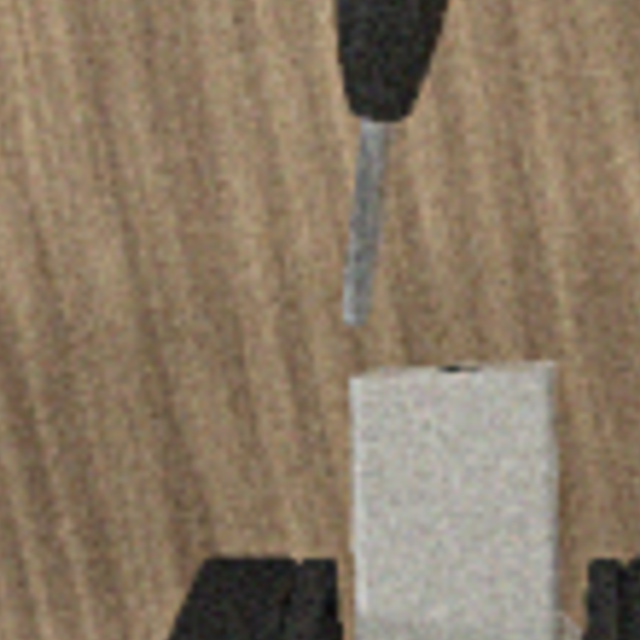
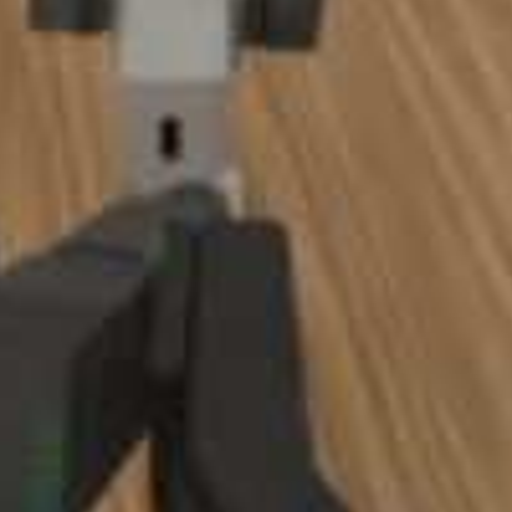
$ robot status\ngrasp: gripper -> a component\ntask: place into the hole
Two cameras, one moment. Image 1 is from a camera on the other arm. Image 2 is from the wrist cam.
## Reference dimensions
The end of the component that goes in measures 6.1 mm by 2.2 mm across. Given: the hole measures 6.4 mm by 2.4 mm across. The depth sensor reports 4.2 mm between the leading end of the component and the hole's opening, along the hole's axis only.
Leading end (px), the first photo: (357, 310)
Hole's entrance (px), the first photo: (458, 369)
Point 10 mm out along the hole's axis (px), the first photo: (454, 222)
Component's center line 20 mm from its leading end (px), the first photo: (386, 57)
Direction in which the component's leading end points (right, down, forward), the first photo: [-0.16, 0.89, 0.42]
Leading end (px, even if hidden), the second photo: (232, 195)
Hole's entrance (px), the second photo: (170, 138)
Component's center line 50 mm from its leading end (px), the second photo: (141, 286)
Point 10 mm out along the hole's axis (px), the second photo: (167, 197)
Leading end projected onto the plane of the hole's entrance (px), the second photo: (232, 170)
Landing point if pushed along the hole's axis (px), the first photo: (359, 370)
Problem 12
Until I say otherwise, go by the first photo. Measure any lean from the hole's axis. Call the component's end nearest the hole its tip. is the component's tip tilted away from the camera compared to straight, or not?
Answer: yes
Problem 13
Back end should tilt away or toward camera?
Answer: away
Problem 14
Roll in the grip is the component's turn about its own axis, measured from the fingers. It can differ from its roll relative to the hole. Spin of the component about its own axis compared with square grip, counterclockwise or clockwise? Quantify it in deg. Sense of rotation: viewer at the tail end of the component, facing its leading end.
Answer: Hard to tell from this view: somewhere between 14.0 degrees clockwise and 15.0 degrees counterclockwise. I'd look again from closer, or from another side.
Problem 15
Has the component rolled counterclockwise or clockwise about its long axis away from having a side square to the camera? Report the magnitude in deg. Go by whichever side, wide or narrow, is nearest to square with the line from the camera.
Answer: Unclear from this view: somewhere between 26.0 degrees clockwise and 5.0 degrees counterclockwise. I'd look again from closer, or from another side.
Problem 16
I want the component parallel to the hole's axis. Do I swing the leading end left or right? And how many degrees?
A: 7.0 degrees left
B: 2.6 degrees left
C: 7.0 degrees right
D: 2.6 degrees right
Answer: C
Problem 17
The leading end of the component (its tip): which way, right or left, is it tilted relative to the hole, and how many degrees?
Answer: Left, 7.0°
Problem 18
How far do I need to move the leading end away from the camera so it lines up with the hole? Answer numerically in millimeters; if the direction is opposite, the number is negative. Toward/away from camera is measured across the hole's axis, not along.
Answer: -5
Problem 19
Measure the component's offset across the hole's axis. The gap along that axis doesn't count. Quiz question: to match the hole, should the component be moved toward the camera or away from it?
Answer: Toward it
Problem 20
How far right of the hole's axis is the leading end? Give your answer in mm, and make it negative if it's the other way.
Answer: -7
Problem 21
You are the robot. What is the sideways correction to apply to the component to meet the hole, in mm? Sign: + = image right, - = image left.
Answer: +7 mm
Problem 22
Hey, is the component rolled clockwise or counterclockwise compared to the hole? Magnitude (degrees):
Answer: Hard to tell from this view: probably between 11.0 degrees clockwise and 18.0 degrees counterclockwise. A closer look or another angle would help.
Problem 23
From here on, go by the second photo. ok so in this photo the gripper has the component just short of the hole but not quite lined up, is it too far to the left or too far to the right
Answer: too far to the right
